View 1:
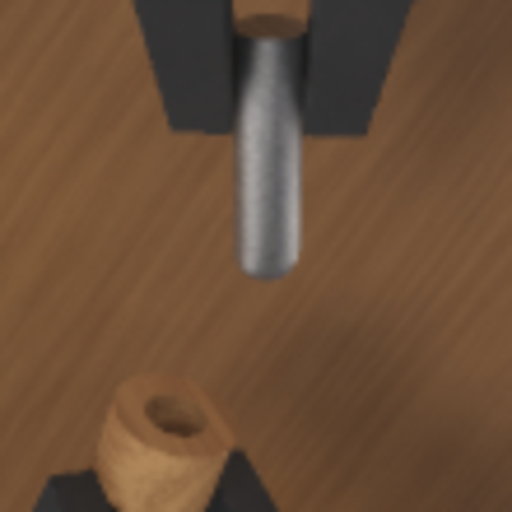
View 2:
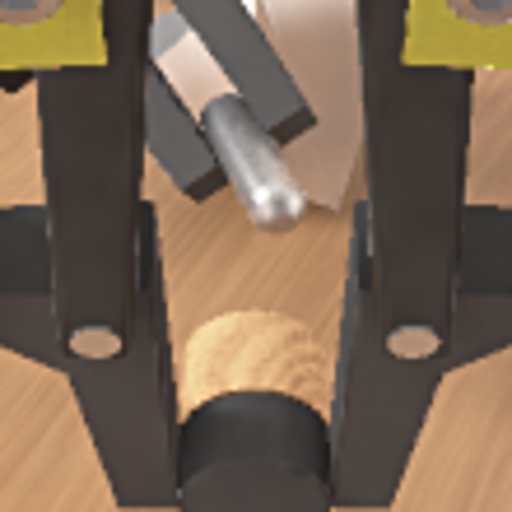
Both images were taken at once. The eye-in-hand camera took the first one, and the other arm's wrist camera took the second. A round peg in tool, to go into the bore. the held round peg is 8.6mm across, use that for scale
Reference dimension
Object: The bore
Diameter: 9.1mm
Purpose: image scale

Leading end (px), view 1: (265, 276)
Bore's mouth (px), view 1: (175, 414)
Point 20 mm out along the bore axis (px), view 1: (217, 301)
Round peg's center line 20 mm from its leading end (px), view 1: (268, 137)
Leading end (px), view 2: (285, 220)
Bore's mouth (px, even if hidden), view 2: (254, 360)
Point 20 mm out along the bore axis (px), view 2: (254, 257)
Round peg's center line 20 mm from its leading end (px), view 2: (248, 156)
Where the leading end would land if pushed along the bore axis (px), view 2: (288, 349)
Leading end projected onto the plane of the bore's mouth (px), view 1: (208, 421)
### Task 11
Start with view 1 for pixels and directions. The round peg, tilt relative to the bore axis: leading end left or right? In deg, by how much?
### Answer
Right, 16.9°
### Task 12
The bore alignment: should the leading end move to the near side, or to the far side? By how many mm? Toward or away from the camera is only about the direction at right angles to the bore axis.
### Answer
Near side, 1.2 mm
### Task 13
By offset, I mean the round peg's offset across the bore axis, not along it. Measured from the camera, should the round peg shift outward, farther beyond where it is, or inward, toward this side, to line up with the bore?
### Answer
Inward
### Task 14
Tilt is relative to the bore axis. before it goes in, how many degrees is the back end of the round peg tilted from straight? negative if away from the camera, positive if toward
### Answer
+3.6°
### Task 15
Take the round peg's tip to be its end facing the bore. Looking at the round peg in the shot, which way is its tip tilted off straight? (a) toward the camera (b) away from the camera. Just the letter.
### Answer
b
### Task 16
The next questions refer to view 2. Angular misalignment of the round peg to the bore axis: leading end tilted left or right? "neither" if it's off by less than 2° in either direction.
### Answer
Right
